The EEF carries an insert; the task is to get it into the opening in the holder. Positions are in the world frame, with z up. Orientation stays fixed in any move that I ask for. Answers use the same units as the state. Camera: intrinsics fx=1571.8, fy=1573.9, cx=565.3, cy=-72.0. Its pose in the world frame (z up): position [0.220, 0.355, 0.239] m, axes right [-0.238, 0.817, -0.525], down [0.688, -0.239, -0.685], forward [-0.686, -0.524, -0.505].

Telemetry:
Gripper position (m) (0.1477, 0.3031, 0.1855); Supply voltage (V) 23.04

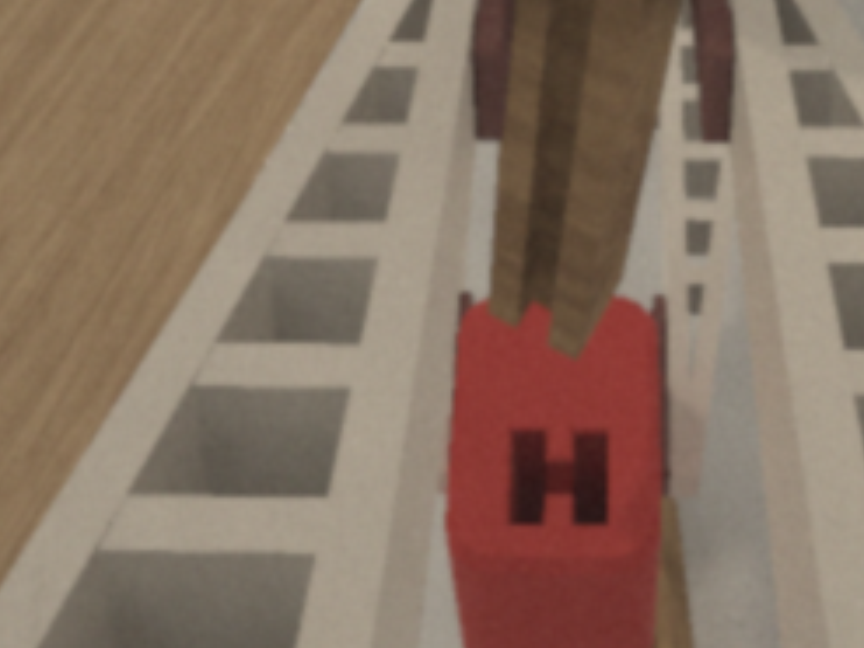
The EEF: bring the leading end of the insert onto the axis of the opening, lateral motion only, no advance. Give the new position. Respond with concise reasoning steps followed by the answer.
Now at (0.1477, 0.3031, 0.1855)
Move by (0.0058, 0.0012, -0.0007)
x: 0.1477 + 0.0058 = 0.1535
y: 0.3031 + 0.0012 = 0.3043
z: 0.1855 - 0.0007 = 0.1848
So: (0.1535, 0.3043, 0.1848)
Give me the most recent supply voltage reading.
23.04 V
